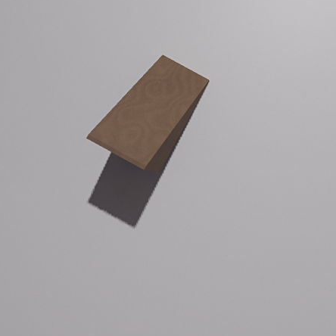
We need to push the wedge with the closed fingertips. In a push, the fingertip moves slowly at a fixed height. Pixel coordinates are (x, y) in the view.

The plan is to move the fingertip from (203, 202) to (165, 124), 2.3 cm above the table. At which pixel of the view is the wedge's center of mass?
(149, 123)

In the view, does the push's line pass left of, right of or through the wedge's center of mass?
Right of it

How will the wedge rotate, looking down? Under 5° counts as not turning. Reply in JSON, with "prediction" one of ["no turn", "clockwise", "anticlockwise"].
{"prediction": "anticlockwise"}
